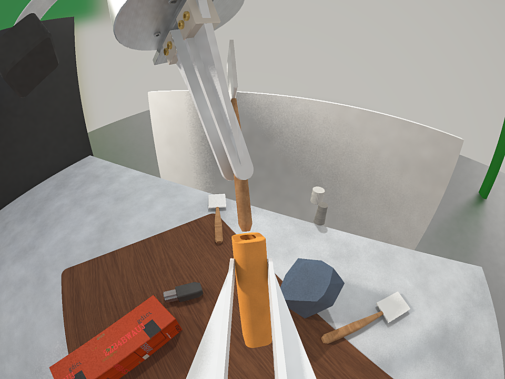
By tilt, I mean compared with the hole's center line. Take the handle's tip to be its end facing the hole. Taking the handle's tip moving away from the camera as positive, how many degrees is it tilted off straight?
-7°
